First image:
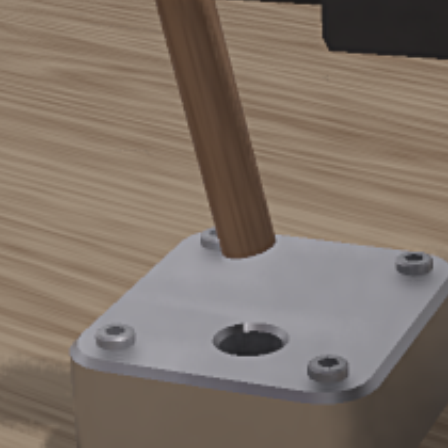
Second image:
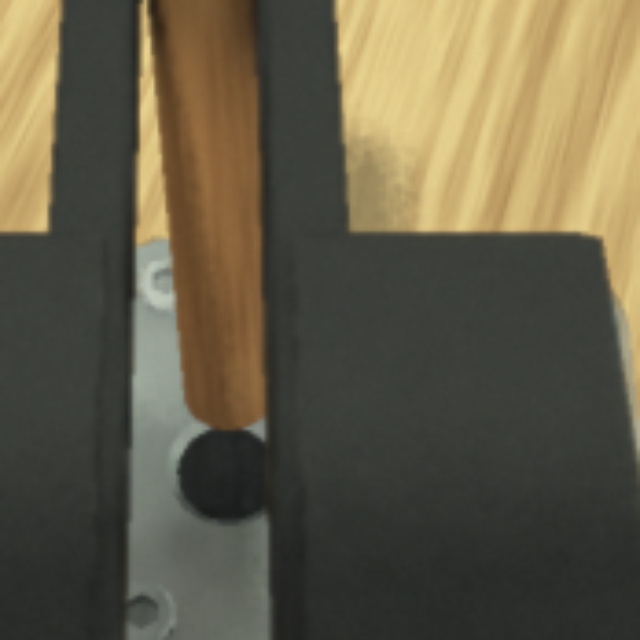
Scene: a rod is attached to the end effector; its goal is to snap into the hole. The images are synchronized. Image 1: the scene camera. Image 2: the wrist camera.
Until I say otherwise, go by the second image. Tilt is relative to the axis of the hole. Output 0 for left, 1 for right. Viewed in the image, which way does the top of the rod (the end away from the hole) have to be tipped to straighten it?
1

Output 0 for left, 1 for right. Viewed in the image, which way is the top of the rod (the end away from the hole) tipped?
0

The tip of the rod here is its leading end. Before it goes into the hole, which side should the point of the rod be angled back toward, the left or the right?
It should be angled back toward the left.

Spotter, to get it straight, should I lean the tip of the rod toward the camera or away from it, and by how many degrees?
Away from the camera, 11°

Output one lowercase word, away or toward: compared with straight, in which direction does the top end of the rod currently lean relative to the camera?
away
